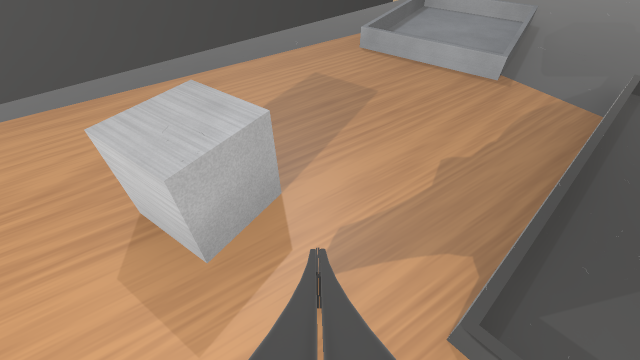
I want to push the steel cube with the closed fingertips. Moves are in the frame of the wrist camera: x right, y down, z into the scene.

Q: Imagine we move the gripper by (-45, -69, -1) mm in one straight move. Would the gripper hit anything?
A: Yes.
